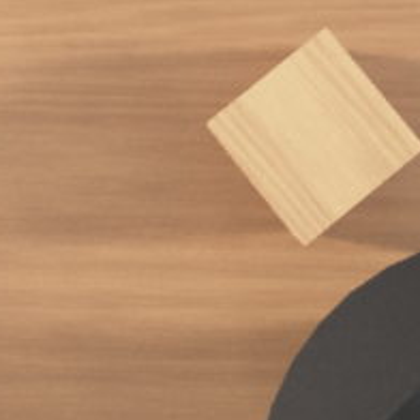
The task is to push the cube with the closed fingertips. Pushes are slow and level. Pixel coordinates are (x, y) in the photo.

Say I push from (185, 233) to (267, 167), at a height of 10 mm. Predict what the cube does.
It slides along with almost no turn.
